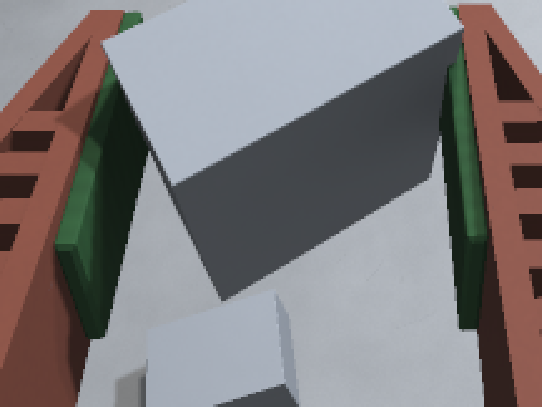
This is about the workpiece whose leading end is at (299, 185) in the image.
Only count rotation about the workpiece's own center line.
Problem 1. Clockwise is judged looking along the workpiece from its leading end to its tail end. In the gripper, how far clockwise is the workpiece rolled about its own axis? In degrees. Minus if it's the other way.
30.4
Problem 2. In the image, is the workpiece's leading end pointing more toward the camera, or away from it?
away
